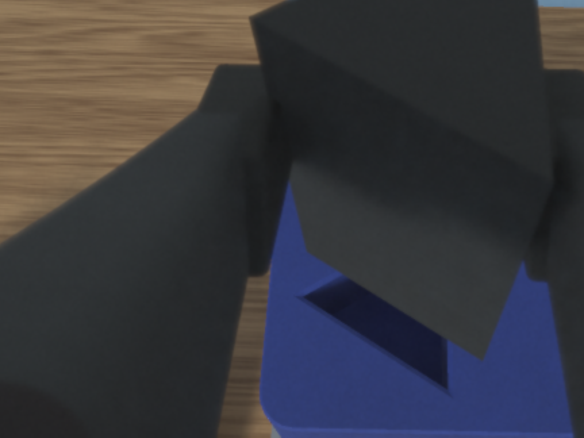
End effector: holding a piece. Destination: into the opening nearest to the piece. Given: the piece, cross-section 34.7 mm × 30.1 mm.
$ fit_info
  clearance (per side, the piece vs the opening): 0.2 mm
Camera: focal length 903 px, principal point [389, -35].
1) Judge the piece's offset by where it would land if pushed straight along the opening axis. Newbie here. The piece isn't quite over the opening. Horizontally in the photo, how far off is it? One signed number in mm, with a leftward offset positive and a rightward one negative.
-3.8 mm

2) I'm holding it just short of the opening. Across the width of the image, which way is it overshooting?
To the right.

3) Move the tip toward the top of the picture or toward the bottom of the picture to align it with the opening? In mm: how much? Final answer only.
up, 2.6 mm

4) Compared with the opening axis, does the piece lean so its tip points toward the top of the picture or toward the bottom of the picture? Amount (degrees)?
0°

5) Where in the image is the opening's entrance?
[398, 297]

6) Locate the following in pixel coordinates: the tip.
[421, 253]

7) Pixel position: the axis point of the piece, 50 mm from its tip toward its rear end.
[432, 134]

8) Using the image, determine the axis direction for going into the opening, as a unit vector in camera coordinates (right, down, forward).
[0.00, 0.57, 0.82]

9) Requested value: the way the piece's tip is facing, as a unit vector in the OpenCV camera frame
[0.00, 0.57, 0.82]

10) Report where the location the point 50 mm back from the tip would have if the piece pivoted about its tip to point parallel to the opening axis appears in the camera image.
[431, 134]

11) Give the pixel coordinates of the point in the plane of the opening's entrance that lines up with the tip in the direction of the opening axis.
[416, 310]

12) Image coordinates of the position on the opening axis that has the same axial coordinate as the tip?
[399, 239]
